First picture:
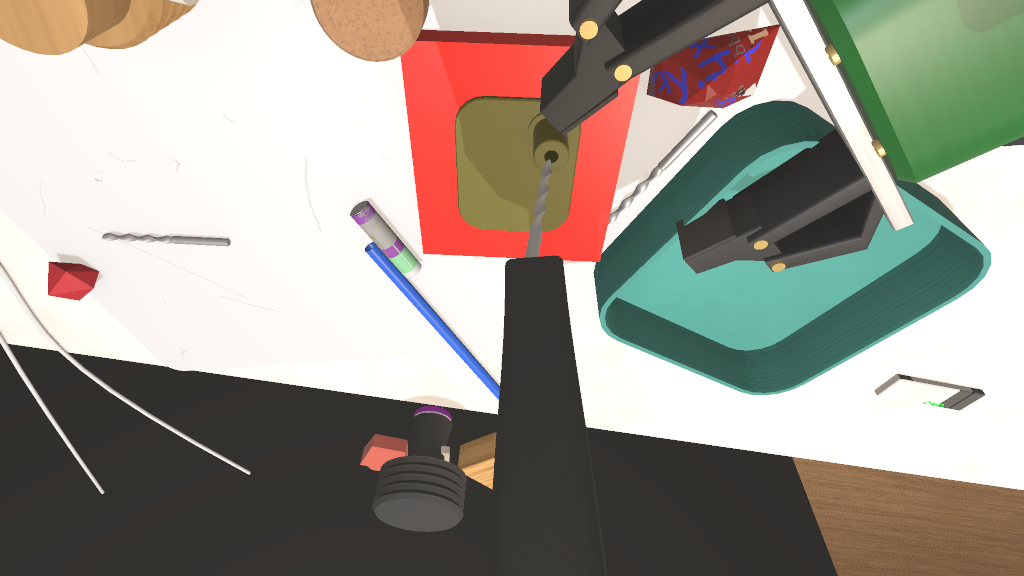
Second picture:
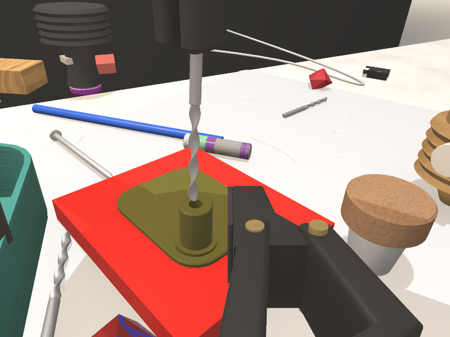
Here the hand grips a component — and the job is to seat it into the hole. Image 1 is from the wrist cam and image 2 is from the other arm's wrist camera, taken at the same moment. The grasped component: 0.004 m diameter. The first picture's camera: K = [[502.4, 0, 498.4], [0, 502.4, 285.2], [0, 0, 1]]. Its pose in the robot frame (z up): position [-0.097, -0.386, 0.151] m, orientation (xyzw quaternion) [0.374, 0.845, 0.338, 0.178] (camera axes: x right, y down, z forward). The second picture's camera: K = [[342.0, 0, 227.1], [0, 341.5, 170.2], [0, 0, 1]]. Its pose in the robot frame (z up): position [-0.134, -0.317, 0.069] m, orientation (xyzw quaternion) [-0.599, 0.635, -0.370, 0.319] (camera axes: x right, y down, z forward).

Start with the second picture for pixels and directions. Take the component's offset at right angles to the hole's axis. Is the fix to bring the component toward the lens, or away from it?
Toward the lens, 3 mm.

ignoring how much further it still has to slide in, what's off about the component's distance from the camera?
it's too far

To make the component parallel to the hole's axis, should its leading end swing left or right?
Right

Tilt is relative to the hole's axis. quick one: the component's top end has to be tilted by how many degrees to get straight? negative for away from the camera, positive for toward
+8°

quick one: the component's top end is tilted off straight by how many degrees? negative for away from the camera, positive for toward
-8°
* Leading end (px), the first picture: (548, 163)
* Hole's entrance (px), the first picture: (551, 156)
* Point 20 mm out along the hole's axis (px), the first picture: (552, 188)
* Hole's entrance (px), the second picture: (195, 204)
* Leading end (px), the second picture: (192, 199)
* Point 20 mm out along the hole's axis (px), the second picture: (195, 156)
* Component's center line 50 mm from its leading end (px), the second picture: (196, 58)
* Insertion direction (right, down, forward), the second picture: [-0.04, 0.85, 0.52]
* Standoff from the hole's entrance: 0 mm
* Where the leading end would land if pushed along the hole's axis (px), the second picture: (192, 199)
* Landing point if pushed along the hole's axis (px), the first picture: (548, 163)
